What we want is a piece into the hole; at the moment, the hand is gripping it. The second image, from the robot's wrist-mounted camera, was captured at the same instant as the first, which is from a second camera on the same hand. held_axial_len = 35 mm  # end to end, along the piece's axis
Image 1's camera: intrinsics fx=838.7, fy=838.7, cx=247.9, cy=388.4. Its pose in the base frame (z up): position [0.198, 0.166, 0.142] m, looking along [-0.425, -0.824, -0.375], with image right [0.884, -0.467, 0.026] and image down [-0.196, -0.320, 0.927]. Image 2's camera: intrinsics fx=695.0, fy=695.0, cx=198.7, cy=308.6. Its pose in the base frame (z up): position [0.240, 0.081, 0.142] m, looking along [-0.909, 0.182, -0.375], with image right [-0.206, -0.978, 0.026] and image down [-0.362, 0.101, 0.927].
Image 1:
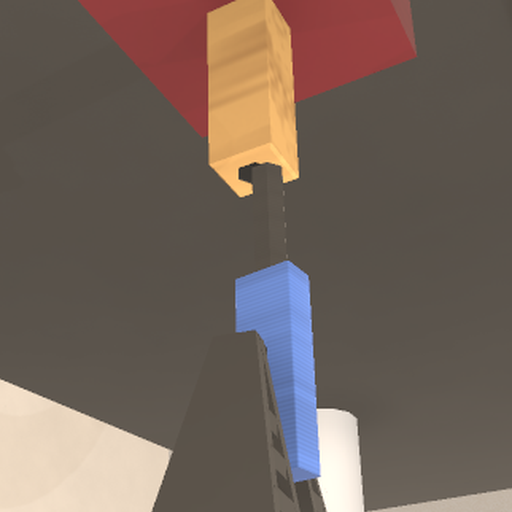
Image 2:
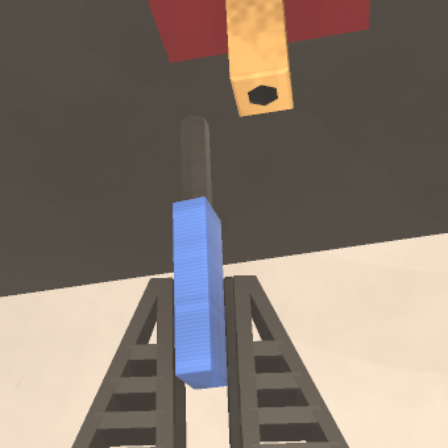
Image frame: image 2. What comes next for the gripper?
Twist the piece 6.8° clockwise, as seen from its tail end. Shift the piece 0.95 cm right and 0.47 cm farther from the camera. Then slide it straight in.
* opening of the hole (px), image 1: (254, 173)
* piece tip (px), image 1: (267, 171)
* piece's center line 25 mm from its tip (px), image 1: (276, 380)
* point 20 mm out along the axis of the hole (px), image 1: (259, 315)
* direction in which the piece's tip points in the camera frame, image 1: [-0.03, -0.93, 0.37]
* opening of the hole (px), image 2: (262, 95)
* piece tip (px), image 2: (194, 123)
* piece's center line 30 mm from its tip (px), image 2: (201, 337)
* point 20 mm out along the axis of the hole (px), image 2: (272, 219)
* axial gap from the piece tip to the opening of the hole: 0.76 cm
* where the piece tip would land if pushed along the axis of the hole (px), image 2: (193, 77)
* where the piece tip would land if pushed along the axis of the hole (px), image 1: (265, 117)
